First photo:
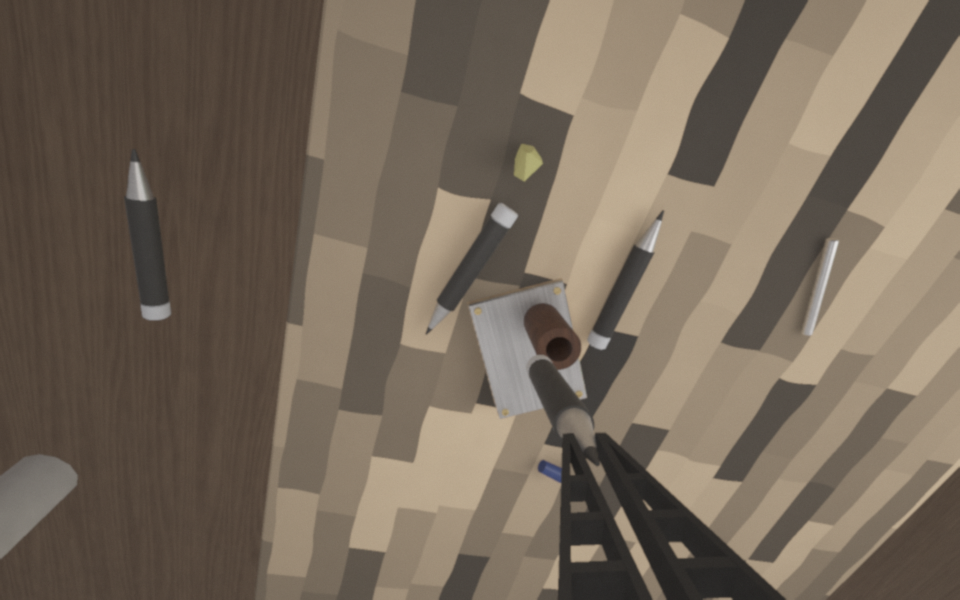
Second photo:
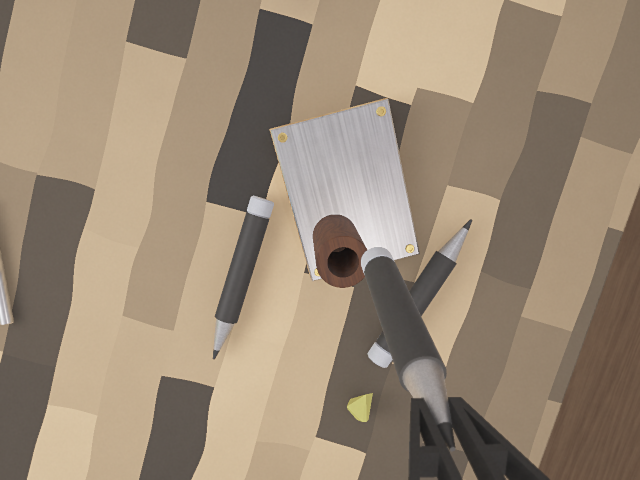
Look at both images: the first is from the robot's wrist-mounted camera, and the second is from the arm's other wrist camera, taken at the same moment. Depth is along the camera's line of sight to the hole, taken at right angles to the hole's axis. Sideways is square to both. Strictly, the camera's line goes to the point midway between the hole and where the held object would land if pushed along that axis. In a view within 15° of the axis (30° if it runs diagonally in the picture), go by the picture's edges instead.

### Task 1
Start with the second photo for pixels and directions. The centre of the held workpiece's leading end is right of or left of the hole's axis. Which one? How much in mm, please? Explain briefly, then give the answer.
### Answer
Leading end at x=376, y=260, hole at x=343, y=262
Gap along the axis ≈ 12.9 mm
Pushed straight in, it lands at x=371, y=252
Its miss has a component of 30.3 px right
Scale that way ≈ 2.09 px/mm
Offset = 30.3 / 2.09 = 14.5 mm
Final answer: right, 14.5 mm
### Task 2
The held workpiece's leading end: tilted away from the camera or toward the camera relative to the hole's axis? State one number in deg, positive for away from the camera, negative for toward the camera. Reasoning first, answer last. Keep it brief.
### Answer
If it were straight, the held workpiece would be seen about 20° from end-on
It's seen about 29° from end-on
Its rear end leans 29 - 20 = 9° away from the camera, so its leading end points toward the camera
Final answer: -9
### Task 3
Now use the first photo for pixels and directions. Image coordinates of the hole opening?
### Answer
x=559, y=349
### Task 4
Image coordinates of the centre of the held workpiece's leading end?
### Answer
x=539, y=367
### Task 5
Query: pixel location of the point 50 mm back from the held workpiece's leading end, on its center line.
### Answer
x=558, y=399
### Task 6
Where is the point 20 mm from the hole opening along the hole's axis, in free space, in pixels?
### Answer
x=567, y=363
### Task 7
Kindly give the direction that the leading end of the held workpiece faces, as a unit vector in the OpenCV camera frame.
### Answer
[-0.01, -0.09, 1.00]
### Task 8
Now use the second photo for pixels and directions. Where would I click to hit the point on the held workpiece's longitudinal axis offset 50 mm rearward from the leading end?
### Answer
x=402, y=324
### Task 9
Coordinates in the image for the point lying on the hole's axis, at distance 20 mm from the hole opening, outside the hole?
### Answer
x=347, y=276
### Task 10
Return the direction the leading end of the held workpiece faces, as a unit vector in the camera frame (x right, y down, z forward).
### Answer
[-0.06, -0.42, 0.91]
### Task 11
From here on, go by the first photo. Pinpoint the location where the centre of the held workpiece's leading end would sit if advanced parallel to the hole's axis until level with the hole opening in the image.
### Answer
x=535, y=357
